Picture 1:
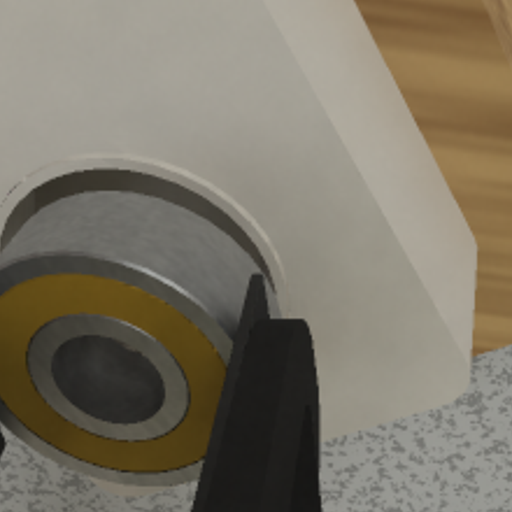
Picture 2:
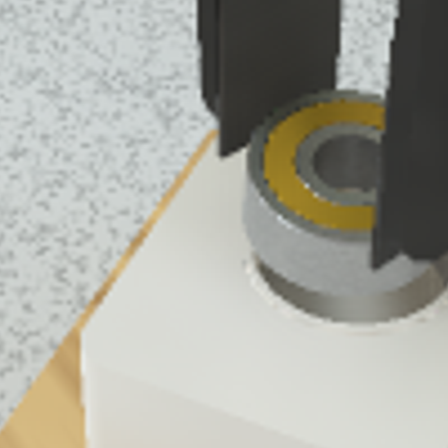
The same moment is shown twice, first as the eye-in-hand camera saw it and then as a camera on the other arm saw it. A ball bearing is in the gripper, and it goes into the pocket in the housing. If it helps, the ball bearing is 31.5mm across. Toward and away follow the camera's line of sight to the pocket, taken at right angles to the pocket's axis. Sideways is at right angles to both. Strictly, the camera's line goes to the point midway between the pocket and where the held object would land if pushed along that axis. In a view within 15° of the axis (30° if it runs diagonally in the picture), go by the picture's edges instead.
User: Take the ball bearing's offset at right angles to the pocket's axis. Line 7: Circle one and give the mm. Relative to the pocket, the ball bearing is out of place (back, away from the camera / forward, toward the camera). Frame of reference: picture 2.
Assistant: Back, away from the camera, 1 mm
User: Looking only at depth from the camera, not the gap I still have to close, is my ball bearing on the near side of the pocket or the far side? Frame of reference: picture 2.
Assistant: It's on the far side.
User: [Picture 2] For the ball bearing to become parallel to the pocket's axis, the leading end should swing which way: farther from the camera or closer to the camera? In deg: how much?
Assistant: 3 degrees closer
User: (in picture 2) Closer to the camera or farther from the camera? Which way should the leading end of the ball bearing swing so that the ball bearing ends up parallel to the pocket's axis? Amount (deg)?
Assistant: 3 degrees closer
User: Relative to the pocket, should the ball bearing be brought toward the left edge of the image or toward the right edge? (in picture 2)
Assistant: It should be brought toward the right edge.
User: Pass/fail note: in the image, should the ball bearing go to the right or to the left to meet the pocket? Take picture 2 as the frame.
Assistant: To the right
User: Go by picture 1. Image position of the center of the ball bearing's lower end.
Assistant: (146, 315)
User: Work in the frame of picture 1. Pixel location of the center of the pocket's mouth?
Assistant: (139, 291)
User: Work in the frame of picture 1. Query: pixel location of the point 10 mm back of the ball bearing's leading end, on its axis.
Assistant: (114, 370)
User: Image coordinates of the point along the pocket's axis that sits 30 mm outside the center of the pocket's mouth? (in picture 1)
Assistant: (53, 475)
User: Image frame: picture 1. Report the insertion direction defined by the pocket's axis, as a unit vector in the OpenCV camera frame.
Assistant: [0.04, -0.66, 0.75]
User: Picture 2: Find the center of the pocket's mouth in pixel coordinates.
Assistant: (354, 247)
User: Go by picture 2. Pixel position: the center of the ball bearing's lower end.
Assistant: (344, 217)
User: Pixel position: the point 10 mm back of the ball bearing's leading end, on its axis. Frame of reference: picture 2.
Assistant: (351, 171)
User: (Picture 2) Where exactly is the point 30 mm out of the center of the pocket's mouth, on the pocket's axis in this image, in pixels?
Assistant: (371, 98)
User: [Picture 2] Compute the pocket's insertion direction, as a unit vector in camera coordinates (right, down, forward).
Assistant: [0.01, 0.63, 0.77]
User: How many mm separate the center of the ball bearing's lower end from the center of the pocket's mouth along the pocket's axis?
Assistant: 5 mm
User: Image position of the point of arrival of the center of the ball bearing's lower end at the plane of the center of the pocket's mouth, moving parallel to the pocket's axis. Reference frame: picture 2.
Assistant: (341, 241)
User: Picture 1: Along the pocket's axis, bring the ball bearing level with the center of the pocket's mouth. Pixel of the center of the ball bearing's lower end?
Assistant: (158, 287)
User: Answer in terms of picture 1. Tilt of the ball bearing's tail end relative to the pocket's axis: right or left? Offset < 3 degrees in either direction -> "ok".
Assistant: Left
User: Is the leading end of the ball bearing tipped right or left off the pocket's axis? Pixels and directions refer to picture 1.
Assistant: Right
